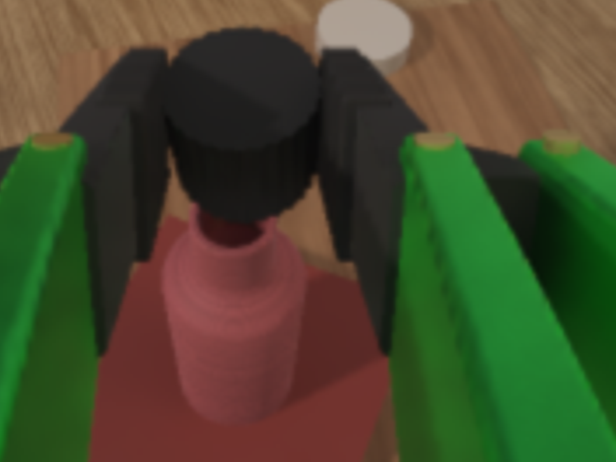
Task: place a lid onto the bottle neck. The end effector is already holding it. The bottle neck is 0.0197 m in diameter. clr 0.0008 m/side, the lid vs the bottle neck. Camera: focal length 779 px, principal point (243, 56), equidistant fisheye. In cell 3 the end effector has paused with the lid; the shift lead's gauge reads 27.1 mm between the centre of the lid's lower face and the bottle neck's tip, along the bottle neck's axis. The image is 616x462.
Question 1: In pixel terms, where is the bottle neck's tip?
(232, 216)
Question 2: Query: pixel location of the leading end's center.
(246, 161)
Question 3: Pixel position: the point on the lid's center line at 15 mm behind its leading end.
(242, 112)
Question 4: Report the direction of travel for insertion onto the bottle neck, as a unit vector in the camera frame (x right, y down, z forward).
[0.00, 0.70, 0.71]
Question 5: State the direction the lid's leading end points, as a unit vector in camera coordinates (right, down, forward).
[0.05, 0.67, 0.74]
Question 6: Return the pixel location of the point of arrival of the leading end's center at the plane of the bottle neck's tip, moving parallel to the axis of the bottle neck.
(246, 236)
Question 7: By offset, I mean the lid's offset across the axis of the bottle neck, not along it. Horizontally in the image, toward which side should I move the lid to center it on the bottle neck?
The left.
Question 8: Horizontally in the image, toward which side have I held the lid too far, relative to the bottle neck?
The right.
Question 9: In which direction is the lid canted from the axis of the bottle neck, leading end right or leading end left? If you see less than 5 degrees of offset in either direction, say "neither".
neither
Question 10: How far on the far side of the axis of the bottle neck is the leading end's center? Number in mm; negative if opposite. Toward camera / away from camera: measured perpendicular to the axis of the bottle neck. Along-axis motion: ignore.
-5.1
